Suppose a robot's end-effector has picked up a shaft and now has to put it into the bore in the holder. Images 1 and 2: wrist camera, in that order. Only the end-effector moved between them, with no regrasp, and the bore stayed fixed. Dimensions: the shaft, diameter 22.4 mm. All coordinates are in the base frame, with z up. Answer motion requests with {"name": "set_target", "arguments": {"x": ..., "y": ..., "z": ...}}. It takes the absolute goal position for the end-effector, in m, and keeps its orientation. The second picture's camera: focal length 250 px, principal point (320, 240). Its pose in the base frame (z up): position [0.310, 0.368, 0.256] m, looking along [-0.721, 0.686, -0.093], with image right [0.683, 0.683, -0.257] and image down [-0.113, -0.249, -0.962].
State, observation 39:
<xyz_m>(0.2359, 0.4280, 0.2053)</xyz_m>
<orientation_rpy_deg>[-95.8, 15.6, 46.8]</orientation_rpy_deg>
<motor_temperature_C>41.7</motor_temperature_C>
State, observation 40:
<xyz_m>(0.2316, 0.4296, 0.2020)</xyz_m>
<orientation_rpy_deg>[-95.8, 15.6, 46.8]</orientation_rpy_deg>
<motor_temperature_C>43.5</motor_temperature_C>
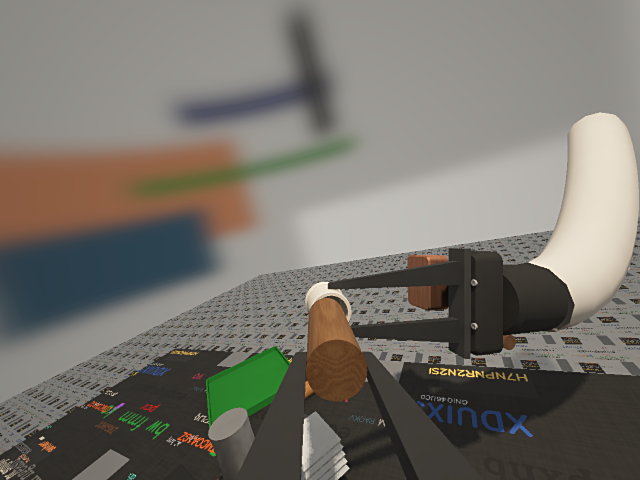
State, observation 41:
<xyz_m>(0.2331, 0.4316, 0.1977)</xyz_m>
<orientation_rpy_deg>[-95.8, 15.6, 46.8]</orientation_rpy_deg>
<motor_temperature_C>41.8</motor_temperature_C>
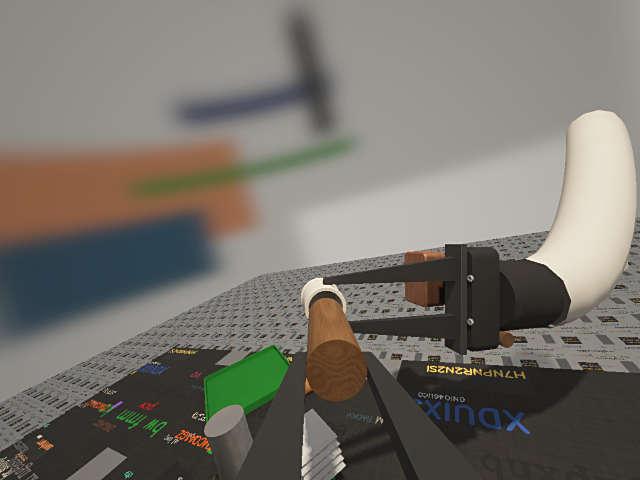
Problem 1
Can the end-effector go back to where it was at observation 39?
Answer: {"name": "set_target", "arguments": {"x": 0.2359, "y": 0.4280, "z": 0.2053}}
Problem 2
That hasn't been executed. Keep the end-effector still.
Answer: {"name": "set_target", "arguments": {"x": 0.2331, "y": 0.4316, "z": 0.1977}}
